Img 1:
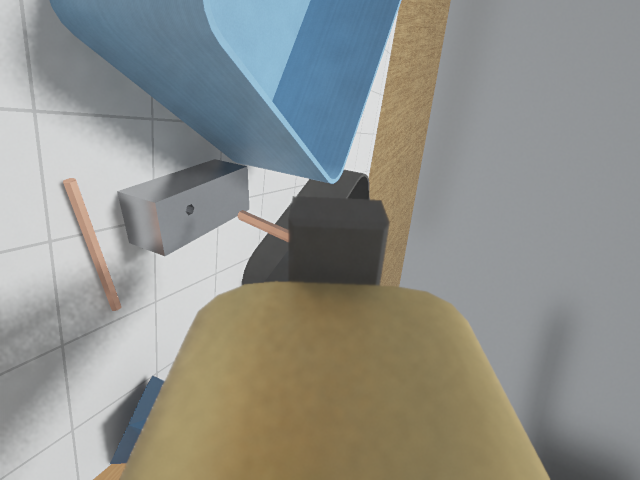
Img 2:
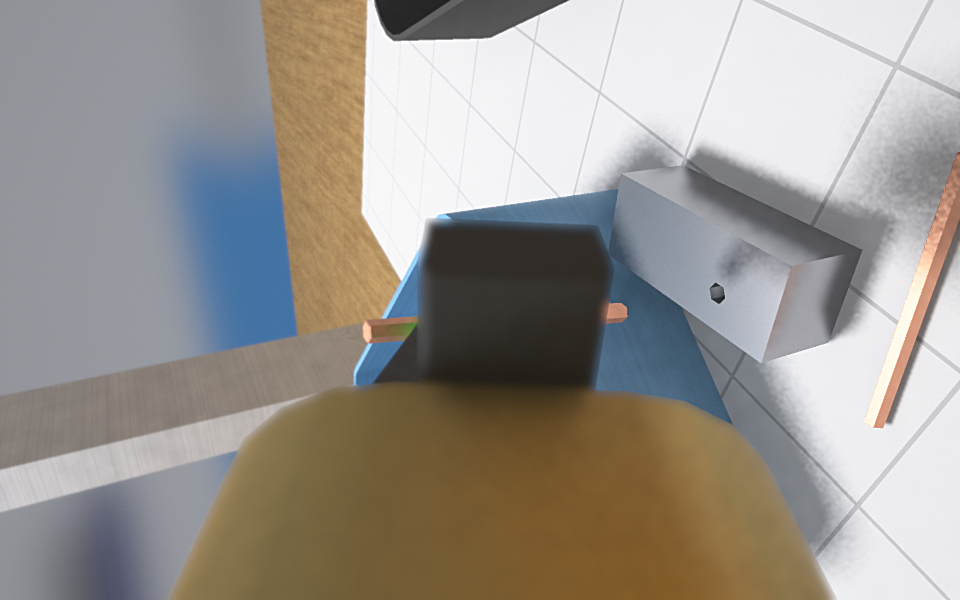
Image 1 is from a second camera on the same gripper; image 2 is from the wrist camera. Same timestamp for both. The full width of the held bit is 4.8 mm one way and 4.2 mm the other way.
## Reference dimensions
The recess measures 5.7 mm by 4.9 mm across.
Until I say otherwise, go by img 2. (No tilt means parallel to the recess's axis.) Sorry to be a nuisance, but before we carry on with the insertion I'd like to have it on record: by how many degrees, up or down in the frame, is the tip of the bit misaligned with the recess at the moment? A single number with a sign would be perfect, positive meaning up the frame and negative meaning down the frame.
-7°

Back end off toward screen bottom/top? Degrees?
Toward screen top, 7°

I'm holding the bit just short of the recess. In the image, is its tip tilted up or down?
Down

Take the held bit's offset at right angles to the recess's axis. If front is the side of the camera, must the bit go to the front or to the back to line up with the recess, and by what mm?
To the front, 5 mm.

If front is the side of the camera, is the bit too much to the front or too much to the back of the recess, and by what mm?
Too much to the back, 5 mm.

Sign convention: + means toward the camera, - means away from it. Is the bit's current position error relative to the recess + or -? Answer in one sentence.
The error is -.

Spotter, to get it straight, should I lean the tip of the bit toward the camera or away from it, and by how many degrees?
Toward the camera, 5°

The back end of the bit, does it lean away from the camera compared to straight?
No
